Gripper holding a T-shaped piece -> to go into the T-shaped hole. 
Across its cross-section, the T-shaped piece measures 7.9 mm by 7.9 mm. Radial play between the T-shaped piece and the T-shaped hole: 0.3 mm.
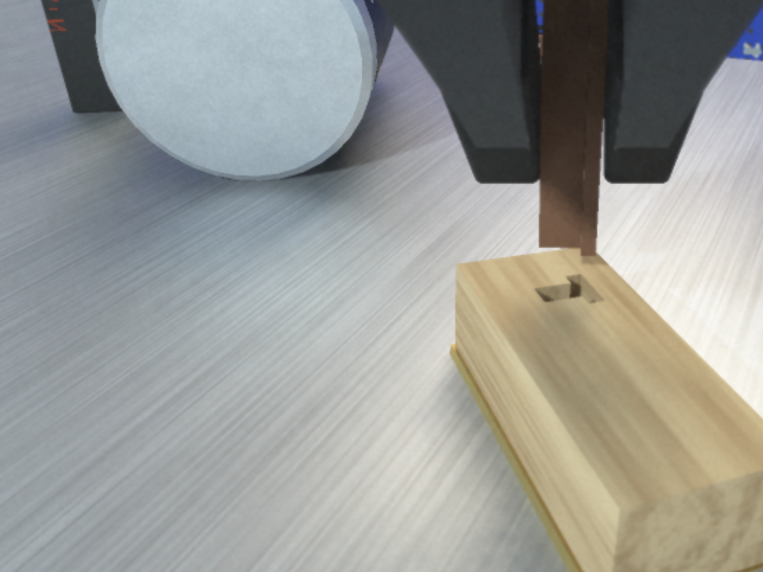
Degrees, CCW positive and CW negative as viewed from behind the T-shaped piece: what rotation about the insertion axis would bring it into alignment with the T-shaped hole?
24°
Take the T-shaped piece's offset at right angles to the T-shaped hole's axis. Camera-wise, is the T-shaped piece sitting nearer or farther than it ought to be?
farther
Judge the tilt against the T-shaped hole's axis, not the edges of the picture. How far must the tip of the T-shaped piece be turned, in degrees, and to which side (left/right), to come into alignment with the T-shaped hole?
2 degrees, left
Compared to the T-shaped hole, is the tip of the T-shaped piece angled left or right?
Right.
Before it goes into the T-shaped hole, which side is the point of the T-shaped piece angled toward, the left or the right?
It's angled toward the right.
